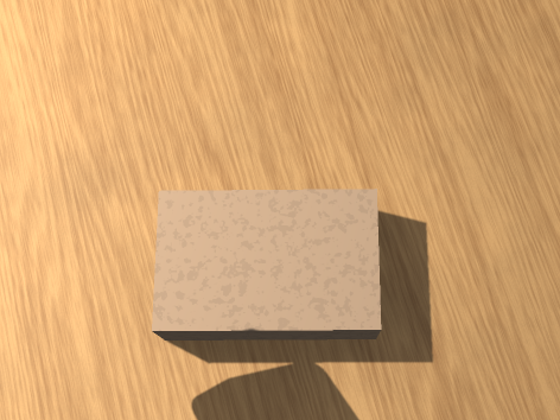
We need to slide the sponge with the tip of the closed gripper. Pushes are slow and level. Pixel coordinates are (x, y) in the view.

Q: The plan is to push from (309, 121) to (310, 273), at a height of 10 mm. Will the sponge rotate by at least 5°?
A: Yes.
